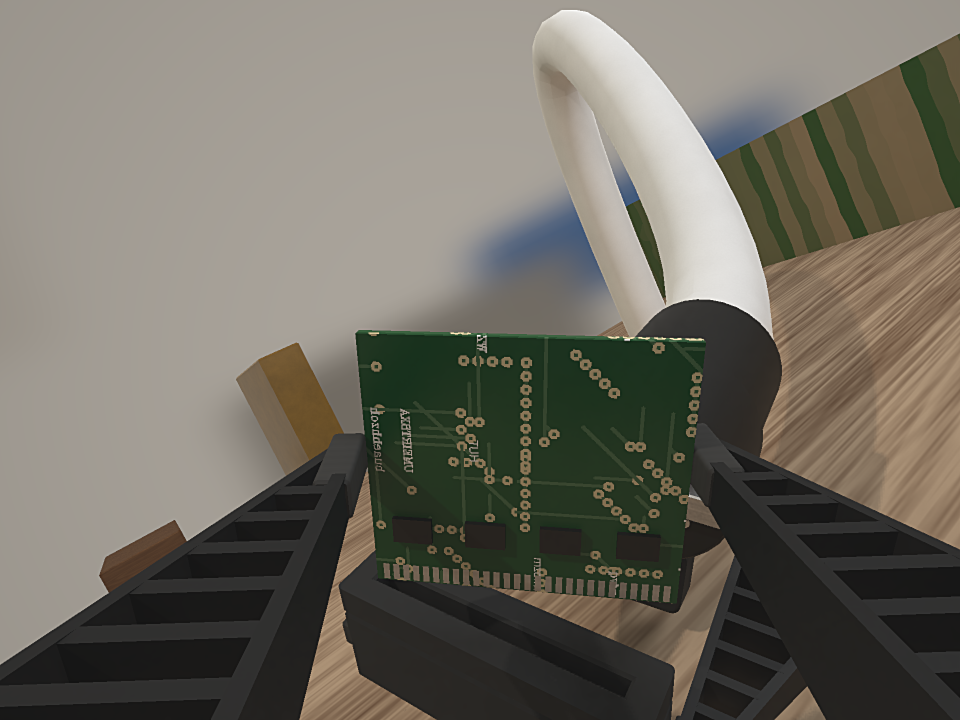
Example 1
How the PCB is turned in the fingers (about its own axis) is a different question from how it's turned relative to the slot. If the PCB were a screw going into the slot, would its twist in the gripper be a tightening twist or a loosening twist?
It would be a tightening twist of 10 degrees.
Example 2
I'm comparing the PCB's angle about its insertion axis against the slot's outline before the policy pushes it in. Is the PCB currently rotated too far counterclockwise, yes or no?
Yes.
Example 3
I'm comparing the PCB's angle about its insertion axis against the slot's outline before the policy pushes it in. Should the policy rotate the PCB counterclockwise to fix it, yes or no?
No.
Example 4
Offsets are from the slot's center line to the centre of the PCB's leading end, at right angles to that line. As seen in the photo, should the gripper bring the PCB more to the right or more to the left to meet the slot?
It should bring it more to the left.
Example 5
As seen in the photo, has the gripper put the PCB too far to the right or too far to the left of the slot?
It has put it too far to the right.
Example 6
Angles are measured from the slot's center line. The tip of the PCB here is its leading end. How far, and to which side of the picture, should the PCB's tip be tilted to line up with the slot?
4° to the right
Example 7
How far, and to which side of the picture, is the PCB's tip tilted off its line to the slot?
4° to the left
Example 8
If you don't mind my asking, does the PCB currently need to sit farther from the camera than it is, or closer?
farther
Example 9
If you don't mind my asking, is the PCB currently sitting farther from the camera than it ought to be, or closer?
closer
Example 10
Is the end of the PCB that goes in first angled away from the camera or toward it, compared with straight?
toward
